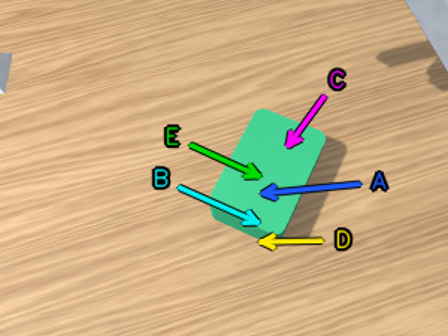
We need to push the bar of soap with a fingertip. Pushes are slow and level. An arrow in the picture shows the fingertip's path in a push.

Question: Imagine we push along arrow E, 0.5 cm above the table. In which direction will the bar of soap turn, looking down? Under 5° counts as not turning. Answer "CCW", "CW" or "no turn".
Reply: no turn
